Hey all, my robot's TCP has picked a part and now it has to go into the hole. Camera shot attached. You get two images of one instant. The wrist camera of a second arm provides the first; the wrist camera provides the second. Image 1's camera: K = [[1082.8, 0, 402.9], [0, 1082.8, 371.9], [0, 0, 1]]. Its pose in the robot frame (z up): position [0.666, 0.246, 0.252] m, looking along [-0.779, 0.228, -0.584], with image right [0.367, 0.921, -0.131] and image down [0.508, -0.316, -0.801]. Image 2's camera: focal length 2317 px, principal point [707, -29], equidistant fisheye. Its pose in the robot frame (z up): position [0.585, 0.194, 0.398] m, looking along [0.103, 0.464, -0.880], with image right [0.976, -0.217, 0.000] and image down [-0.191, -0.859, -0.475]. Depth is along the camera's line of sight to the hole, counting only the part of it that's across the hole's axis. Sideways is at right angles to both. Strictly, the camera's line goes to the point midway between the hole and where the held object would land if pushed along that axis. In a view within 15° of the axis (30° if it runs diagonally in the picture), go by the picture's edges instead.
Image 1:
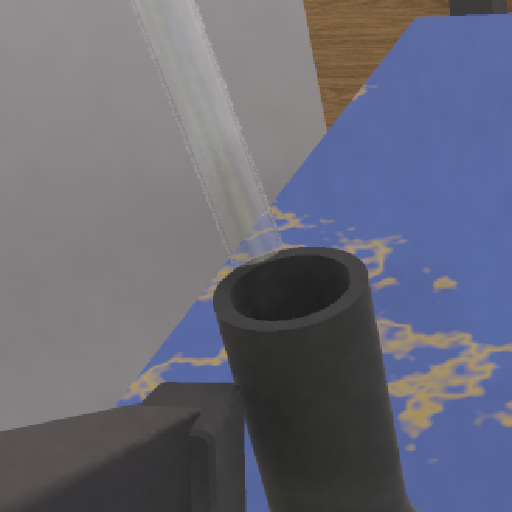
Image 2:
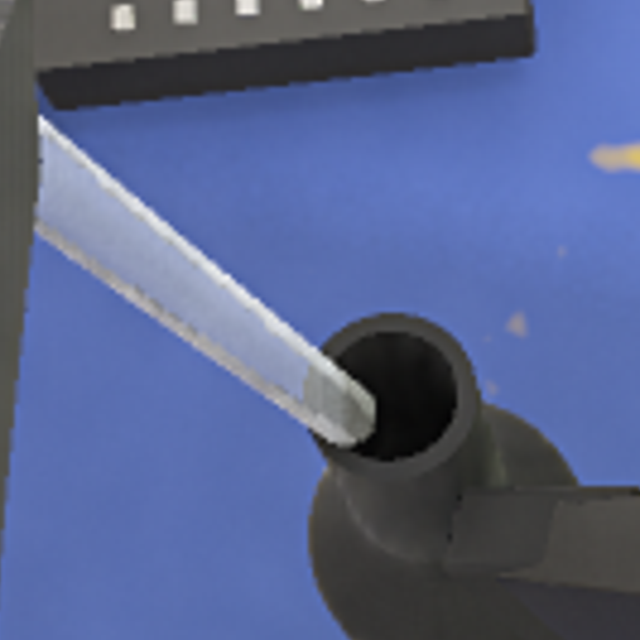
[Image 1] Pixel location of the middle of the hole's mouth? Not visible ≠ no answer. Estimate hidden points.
[290, 286]
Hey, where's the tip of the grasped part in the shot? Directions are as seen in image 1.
[256, 252]
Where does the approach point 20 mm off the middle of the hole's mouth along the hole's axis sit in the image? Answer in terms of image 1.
[248, 101]
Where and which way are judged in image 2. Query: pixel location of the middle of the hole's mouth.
[389, 395]
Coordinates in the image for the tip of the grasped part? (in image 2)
[345, 414]
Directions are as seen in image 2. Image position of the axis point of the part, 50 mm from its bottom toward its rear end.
[171, 280]
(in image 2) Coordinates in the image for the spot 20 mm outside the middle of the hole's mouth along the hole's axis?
[359, 322]
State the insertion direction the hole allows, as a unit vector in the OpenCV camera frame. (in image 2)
[0.00, 0.48, 0.88]
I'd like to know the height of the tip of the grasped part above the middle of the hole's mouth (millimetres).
2.7 mm
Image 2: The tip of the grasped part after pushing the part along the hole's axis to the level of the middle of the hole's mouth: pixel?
[350, 423]
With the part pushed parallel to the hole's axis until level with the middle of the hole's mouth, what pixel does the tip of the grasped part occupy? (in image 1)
[262, 274]
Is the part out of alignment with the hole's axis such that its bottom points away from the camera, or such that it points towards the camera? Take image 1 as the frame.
Towards
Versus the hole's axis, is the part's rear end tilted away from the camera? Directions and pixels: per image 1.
Yes
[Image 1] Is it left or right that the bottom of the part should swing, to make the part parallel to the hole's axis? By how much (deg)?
Left, 6.5 deg
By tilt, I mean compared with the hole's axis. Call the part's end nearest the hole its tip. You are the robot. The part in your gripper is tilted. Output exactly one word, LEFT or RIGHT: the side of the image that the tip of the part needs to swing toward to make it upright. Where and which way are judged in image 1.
LEFT
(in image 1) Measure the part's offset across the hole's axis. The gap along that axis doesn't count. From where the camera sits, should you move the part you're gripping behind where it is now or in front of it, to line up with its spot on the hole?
In front
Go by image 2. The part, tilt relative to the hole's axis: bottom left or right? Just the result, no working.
Right
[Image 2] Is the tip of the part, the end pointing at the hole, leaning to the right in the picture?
Yes
